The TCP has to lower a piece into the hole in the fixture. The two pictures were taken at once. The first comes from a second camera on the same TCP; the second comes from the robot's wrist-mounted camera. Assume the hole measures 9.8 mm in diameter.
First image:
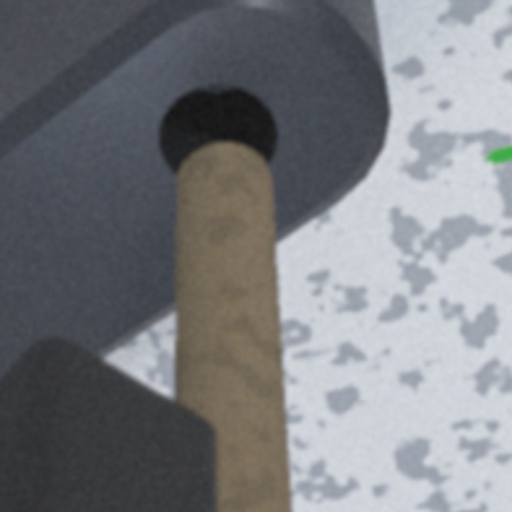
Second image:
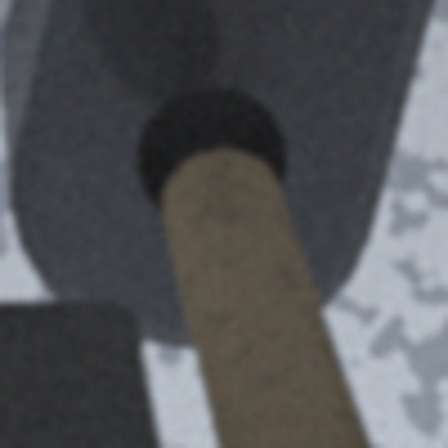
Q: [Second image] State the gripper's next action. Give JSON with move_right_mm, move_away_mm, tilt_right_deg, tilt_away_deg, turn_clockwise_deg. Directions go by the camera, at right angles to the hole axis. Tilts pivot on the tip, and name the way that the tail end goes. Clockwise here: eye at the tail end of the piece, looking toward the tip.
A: {"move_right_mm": 0.2, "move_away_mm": -0.6, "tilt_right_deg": 0, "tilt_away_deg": 0, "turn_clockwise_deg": 0}
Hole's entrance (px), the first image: [217, 138]
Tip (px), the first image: [224, 184]
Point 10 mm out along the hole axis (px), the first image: [218, 207]
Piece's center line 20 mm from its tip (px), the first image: [228, 344]
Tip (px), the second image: [222, 207]
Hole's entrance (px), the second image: [211, 159]
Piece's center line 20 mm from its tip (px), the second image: [258, 328]
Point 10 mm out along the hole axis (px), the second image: [227, 209]
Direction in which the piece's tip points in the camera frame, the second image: [0.00, -0.18, 0.98]
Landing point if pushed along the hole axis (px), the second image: [210, 169]
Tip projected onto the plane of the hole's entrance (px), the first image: [223, 132]
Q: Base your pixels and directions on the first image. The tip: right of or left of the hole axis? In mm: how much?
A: 0.5 mm right
